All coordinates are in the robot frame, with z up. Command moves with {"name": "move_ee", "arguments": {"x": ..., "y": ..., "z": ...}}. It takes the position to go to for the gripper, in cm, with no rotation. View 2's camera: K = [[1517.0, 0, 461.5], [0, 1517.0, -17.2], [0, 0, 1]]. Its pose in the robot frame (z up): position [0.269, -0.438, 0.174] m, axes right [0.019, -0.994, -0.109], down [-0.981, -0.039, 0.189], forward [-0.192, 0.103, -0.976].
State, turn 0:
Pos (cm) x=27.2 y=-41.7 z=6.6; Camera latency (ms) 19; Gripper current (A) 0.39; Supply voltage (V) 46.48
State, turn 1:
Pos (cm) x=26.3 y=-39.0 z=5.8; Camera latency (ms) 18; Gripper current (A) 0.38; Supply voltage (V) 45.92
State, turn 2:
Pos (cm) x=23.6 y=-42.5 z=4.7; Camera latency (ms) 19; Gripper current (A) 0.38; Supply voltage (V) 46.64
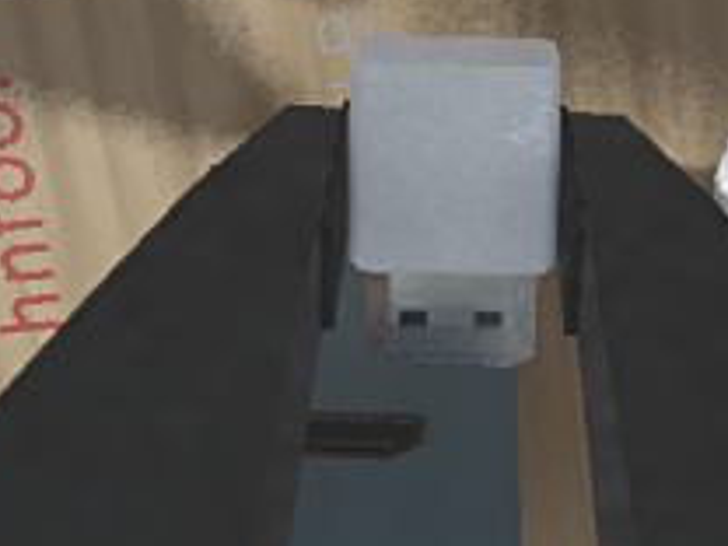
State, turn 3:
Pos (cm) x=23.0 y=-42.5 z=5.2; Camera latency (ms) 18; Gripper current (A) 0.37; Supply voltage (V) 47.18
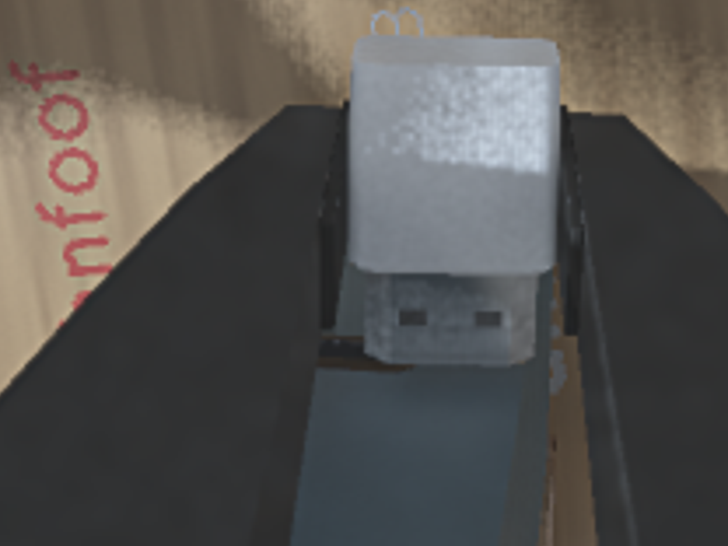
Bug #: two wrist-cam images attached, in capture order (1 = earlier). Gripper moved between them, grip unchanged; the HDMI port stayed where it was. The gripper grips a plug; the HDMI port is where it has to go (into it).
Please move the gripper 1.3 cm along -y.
{"name": "move_ee", "arguments": {"x": 23.0, "y": -43.8, "z": 5.2}}

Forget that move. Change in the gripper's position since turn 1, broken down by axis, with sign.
x=-3.3 y=-3.5 z=-0.6

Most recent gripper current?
0.37 A

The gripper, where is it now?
x=23.0 y=-42.5 z=5.2
